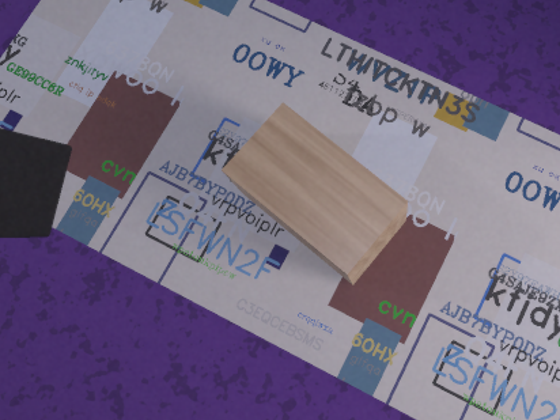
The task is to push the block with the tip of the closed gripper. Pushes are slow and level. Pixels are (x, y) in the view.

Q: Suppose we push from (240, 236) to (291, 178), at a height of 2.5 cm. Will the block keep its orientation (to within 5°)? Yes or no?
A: No
